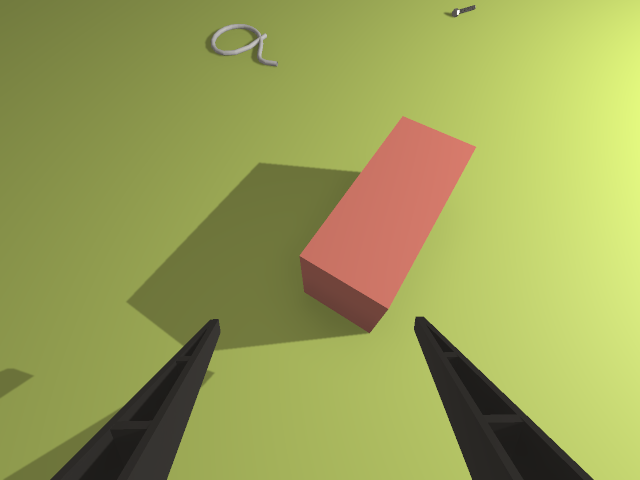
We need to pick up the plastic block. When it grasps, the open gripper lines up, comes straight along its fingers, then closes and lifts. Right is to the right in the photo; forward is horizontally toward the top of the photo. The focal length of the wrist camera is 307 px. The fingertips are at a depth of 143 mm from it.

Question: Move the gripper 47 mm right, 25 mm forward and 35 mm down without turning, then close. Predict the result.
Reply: It slips out as the fingers close.

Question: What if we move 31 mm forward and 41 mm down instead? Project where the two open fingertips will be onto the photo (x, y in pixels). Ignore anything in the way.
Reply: (245, 290) and (389, 288)

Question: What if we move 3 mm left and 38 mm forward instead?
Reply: (225, 252) and (399, 250)
